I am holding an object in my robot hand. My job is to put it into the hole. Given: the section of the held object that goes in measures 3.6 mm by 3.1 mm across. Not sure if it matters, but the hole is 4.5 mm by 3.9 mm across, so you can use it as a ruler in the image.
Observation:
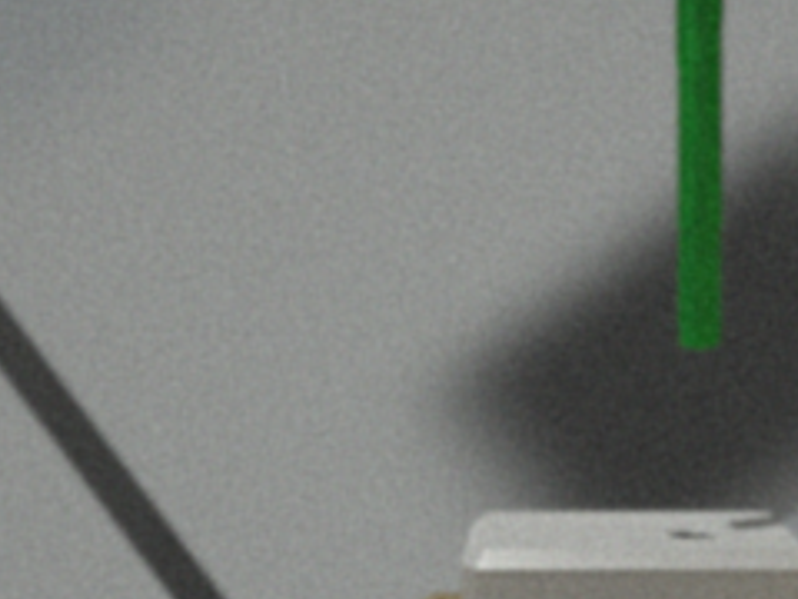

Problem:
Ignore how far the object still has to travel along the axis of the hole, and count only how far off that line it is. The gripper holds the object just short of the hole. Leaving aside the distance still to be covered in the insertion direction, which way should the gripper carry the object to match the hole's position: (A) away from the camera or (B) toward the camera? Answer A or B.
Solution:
A
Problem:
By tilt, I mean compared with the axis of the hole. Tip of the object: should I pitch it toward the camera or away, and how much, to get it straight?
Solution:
Toward, 13°
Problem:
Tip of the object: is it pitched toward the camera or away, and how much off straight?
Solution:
Away, 13°
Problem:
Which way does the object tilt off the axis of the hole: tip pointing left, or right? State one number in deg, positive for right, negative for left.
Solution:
1
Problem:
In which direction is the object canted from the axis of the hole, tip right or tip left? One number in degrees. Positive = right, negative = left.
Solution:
1
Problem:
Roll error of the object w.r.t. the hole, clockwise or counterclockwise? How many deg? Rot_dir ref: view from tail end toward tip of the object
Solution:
Can't tell exactly from this view: probably between 25° clockwise and 11° counterclockwise. I'd look again from closer, or from another side.
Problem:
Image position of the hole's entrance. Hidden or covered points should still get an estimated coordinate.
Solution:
(693, 533)
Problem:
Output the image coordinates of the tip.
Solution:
(700, 344)
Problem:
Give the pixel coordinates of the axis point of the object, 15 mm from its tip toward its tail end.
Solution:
(699, 160)
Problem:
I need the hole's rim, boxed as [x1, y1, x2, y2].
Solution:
[669, 527, 716, 538]
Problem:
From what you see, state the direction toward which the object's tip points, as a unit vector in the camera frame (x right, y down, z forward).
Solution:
[0.06, 0.93, 0.37]
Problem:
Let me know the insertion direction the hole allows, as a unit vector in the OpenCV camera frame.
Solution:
[0.00, 0.99, 0.17]
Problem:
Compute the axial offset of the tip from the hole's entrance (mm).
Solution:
16.9
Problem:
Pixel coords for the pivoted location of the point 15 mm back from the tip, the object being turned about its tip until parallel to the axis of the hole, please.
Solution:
(704, 159)
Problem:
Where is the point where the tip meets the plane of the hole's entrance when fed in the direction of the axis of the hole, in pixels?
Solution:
(695, 541)
